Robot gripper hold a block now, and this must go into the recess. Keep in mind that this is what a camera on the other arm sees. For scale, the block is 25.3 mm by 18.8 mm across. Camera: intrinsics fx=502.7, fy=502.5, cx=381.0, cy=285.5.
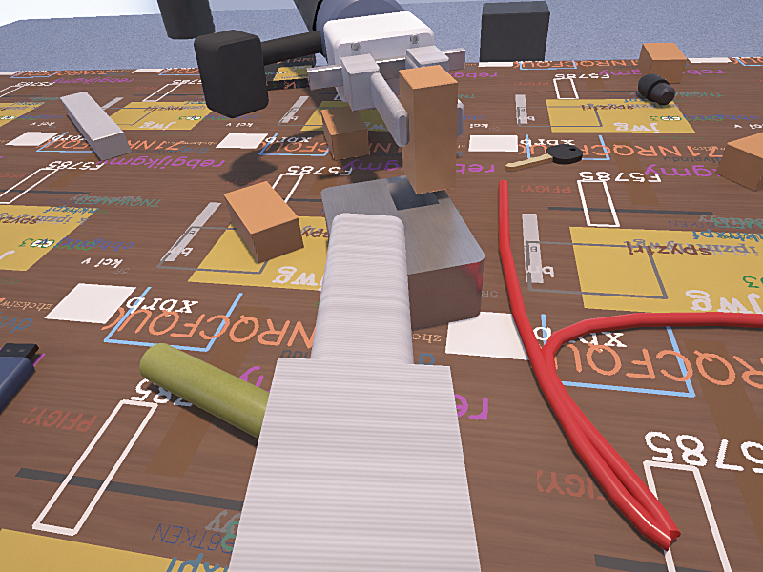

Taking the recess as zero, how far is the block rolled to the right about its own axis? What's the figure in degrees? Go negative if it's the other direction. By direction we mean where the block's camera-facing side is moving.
1
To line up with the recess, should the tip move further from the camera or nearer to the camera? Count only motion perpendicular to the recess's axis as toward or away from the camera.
Nearer
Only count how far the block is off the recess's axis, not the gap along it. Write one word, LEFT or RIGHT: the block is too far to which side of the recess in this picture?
RIGHT
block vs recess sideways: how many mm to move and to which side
8 mm, left
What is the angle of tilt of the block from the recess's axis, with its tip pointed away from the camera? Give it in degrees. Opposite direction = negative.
0
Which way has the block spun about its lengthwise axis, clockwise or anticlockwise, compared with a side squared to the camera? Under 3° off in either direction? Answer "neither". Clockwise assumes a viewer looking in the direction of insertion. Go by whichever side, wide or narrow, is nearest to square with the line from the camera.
Anticlockwise
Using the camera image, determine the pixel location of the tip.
(428, 179)
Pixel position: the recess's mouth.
(411, 193)
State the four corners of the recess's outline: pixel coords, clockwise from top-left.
(385, 184), (424, 177), (439, 203), (397, 210)
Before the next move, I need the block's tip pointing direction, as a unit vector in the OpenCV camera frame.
[0.07, 0.77, 0.63]
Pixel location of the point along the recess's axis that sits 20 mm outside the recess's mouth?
(410, 154)
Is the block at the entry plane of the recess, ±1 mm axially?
No
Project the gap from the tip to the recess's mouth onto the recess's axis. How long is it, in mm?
4 mm
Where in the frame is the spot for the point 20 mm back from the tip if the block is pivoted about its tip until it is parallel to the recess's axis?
(427, 139)
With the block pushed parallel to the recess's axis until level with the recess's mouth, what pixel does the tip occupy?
(428, 187)
